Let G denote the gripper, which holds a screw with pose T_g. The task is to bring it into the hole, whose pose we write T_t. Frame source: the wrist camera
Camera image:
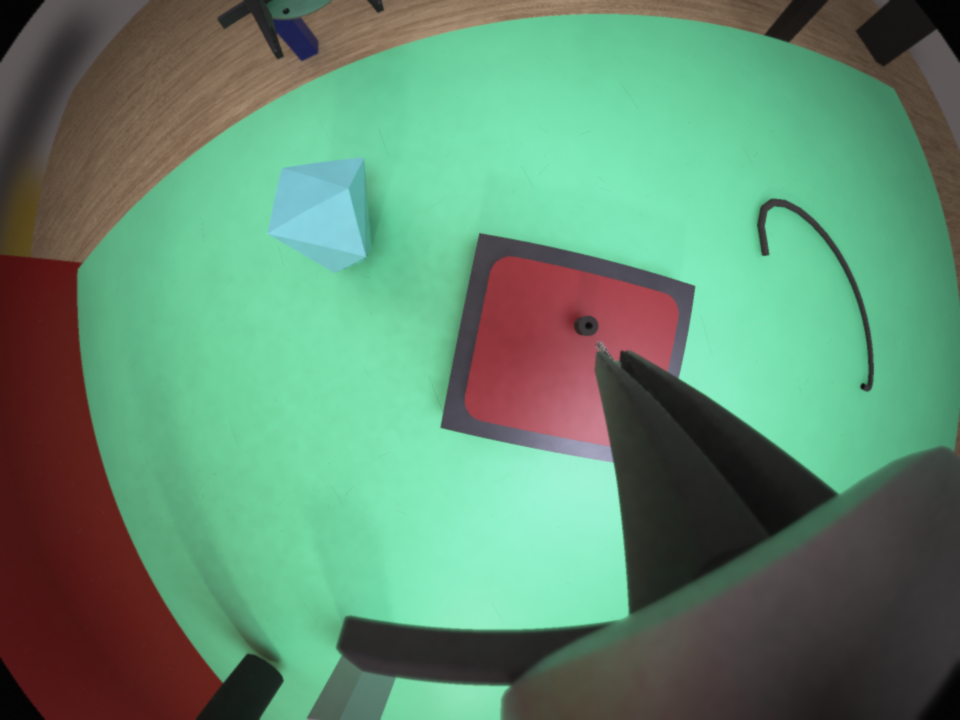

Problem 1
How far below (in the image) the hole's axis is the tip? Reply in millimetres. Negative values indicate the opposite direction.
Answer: 7.8
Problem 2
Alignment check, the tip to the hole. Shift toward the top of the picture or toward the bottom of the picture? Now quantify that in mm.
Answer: up, 7.8 mm
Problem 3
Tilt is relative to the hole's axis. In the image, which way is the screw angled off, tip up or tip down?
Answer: Tip up
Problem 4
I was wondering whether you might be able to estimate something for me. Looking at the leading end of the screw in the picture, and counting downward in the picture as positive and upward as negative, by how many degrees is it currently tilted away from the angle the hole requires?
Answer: -21°
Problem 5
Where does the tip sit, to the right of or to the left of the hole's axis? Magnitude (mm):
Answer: left, 3.5 mm
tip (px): (599, 344)
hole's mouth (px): (588, 325)
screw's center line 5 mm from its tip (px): (602, 350)
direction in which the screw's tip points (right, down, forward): [0.05, -0.43, 0.90]
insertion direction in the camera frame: [0.09, -0.08, 0.99]
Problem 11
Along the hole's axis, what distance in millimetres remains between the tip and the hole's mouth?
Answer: Can't tell exactly from nearly end-on: about 32 to 50 mm. A side view would settle it.
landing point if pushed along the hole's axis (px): (581, 342)
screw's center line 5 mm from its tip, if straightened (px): (602, 345)
